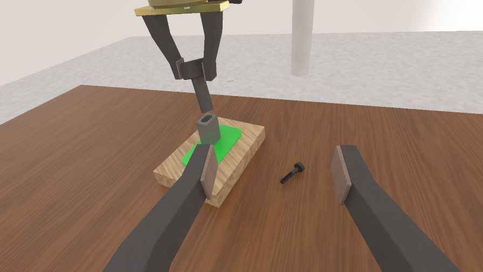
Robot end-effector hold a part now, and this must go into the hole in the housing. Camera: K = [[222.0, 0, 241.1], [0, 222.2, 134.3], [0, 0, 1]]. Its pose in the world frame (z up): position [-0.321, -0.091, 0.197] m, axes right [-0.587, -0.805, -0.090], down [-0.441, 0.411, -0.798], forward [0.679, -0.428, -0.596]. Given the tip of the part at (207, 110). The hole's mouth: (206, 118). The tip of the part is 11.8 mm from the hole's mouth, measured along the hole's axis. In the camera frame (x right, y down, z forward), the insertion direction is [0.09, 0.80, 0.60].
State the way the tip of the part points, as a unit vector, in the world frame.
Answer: [-0.29, 0.04, -0.96]
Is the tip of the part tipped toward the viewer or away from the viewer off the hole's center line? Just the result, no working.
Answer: Toward
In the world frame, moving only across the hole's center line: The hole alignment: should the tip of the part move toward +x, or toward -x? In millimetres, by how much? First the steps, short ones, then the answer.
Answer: Move to the right ≈ -3.2 mm, along [-0.39, -0.92, 0.00]
Move away from the viewer ≈ 3.0 mm, along [0.92, -0.39, 0.00]
x: -3.2 × -0.39 + 3.0 × 0.92 = 4.0 mm
Final answer: +x, 4.0 mm
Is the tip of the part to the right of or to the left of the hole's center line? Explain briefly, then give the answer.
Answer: Tip at (207, 110), hole at (206, 118)
Gap along the axis ≈ 11.8 mm
Pushed straight in, it lands at (209, 119)
Its miss has a component of 2.7 px to the right
Scale that way ≈ 0.85 px/mm
Offset = 2.7 / 0.85 = 3.2 mm
Final answer: Right
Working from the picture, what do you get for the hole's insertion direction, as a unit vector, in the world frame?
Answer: [0.00, 0.00, -1.00]
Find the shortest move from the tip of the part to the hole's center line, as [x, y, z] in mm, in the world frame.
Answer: [4.0, 1.7, 0.0]
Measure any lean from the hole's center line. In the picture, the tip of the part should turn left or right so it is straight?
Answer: left
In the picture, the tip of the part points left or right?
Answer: right
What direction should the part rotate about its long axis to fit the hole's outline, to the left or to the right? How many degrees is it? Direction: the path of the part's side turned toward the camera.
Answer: Unclear from this view: probably between 11° left and 22° right. I'd look again from closer, or from another side.
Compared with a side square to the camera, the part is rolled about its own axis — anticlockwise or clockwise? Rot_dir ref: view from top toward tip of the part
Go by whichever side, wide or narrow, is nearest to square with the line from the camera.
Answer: Anticlockwise
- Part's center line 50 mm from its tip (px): (194, 66)
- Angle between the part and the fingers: 17°
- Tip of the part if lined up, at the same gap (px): (204, 109)
